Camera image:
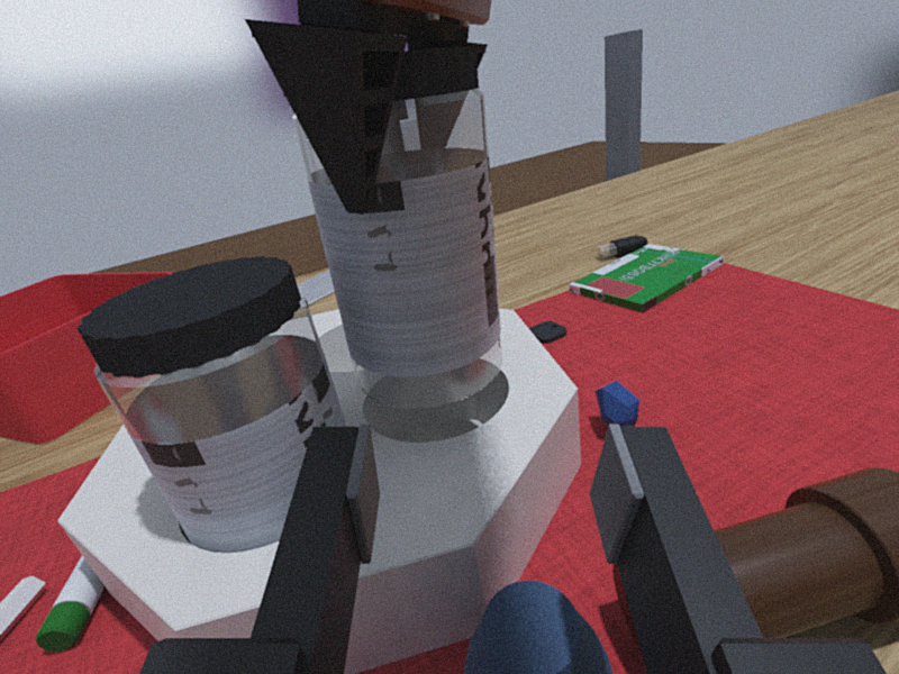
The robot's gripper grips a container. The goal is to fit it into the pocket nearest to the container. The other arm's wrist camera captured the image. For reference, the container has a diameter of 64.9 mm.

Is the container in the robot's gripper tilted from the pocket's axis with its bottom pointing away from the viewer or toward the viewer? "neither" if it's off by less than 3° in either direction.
neither
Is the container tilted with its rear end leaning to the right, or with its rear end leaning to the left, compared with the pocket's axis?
right
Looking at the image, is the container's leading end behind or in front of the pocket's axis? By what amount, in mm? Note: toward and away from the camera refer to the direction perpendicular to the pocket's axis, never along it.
behind, 0.6 mm
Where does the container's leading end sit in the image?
[429, 365]
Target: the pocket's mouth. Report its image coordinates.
[435, 393]
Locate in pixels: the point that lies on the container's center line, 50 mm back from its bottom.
[413, 259]
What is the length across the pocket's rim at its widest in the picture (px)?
148 px
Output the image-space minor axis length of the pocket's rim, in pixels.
83 px
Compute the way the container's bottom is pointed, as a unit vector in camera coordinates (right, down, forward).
[0.11, 0.88, 0.46]
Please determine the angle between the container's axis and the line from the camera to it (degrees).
58°
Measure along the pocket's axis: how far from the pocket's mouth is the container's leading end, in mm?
14.4 mm
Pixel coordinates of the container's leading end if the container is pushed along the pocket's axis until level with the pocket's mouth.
[435, 392]
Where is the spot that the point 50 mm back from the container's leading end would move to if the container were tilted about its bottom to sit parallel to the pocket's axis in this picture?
[407, 258]
